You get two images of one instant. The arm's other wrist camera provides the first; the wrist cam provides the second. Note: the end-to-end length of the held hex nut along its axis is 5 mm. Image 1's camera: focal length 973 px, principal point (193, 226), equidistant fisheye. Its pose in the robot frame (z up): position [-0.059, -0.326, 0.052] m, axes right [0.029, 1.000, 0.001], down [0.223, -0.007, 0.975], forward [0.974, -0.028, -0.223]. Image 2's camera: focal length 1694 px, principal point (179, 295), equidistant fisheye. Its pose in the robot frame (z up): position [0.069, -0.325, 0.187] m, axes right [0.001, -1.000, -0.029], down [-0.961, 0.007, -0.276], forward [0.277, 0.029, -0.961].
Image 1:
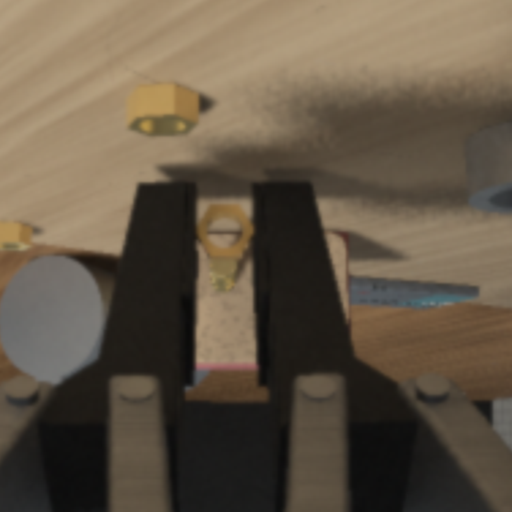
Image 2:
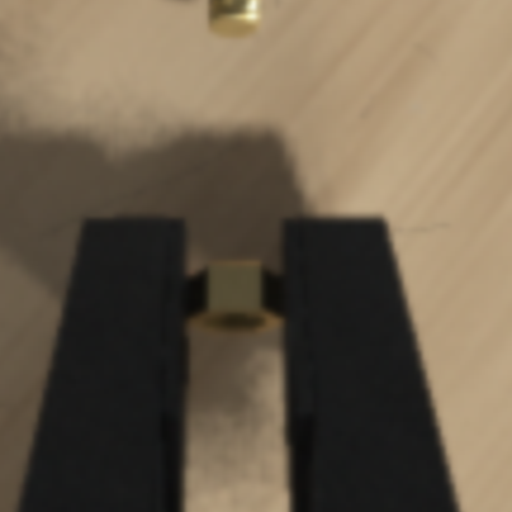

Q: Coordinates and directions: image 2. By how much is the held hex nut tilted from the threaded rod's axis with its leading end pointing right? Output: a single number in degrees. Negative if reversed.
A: 0
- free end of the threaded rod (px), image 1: (223, 264)
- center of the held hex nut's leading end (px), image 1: (224, 235)
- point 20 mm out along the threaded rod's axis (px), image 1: (223, 245)
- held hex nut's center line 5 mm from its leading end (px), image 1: (224, 229)
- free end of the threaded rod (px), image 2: (234, 28)
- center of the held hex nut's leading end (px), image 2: (234, 276)
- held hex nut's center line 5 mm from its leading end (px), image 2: (235, 321)
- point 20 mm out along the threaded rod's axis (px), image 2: (235, 194)
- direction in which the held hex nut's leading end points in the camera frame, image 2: [0.00, -0.96, 0.28]
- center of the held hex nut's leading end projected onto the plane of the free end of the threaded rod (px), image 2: (232, 28)
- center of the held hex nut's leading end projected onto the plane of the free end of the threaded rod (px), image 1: (224, 264)
